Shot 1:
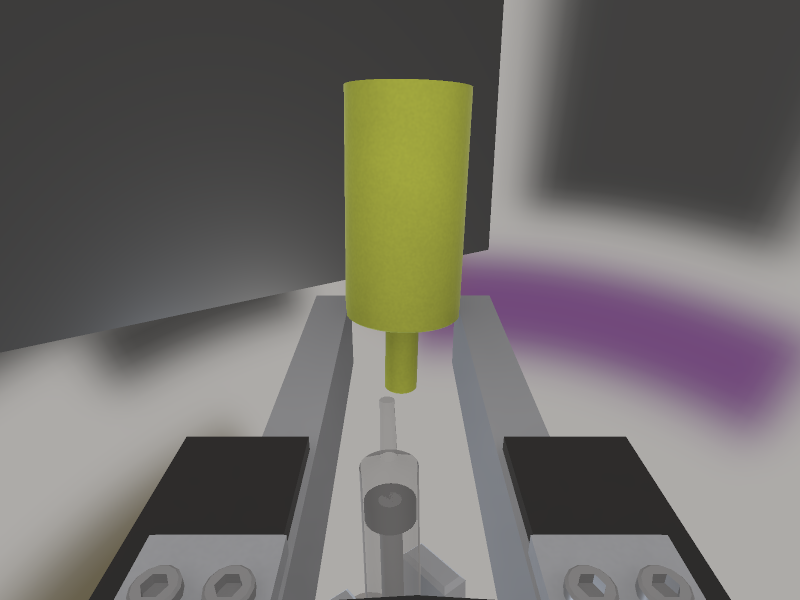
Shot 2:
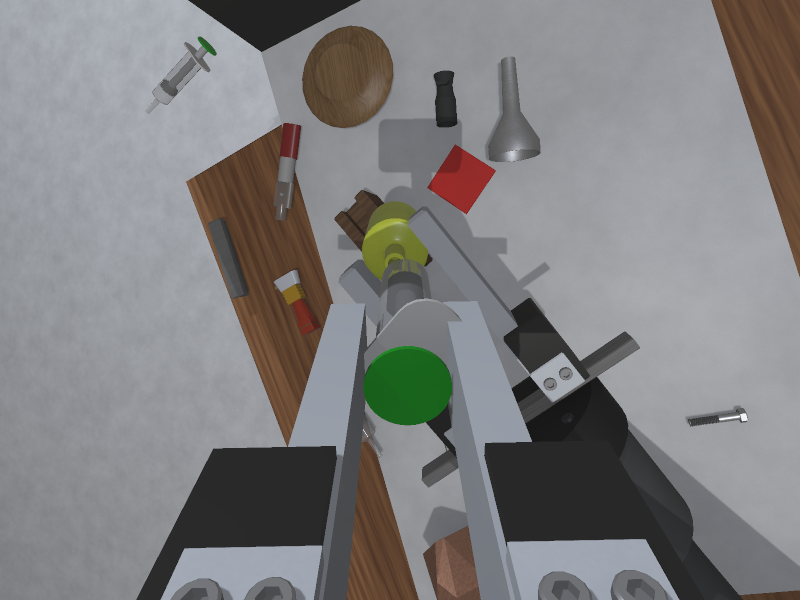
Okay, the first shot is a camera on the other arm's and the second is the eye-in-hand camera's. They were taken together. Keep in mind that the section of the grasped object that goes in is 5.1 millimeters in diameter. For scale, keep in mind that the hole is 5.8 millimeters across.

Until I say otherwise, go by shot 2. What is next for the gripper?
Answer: Swing the grasped object's tail end 3.4 degrees up in the image, pivoting on its tip. Move the grasped object 4.1 mm left and 1.0 mm down in the image. Then guide it straight in.
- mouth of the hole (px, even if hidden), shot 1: [400, 386]
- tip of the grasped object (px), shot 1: [386, 399]
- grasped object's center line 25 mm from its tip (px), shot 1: [389, 477]
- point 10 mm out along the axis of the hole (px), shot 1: [399, 418]
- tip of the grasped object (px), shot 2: [404, 263]
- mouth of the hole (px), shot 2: [394, 263]
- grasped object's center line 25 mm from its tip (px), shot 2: [405, 284]
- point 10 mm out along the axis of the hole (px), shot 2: [394, 270]
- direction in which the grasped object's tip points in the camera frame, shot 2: [0.00, -0.37, 0.93]
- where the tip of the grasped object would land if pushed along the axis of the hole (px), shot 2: [404, 261]
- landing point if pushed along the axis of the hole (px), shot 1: [387, 389]

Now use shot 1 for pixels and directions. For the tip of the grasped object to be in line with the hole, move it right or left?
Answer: right

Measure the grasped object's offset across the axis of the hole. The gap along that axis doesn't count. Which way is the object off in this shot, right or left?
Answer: It's off to the left.
